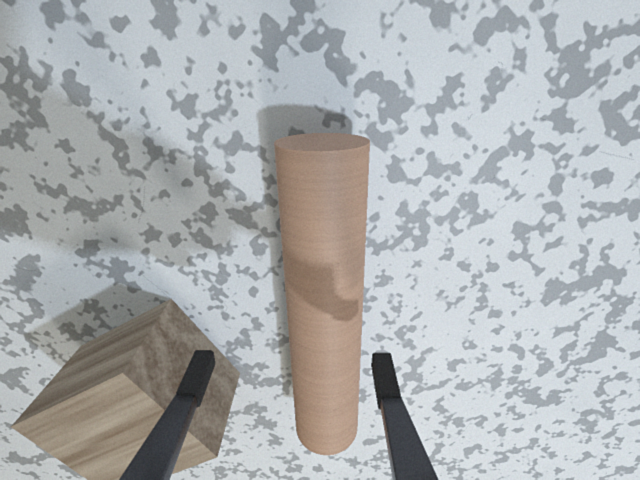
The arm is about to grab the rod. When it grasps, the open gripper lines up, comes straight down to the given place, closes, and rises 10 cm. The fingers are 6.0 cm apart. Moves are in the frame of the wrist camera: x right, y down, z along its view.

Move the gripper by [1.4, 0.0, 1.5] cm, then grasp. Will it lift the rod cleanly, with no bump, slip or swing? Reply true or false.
false

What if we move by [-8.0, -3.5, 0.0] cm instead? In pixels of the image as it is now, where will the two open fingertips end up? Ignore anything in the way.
[7, 264] and [163, 266]

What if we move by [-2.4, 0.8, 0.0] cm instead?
[151, 377] and [307, 379]

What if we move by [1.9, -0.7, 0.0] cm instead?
[263, 338] and [420, 340]

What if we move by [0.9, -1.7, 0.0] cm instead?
[237, 312] and [393, 314]
